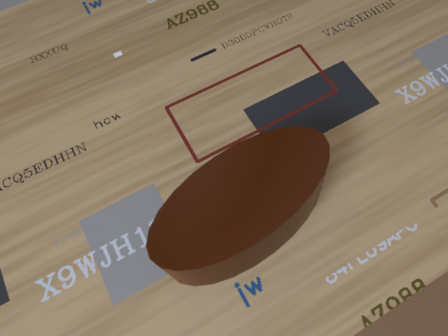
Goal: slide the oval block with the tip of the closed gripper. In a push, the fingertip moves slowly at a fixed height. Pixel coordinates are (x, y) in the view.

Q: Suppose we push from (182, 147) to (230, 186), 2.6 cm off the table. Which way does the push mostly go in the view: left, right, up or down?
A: right

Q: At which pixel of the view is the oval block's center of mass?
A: (246, 206)

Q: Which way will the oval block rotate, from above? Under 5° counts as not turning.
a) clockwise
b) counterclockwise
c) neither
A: c
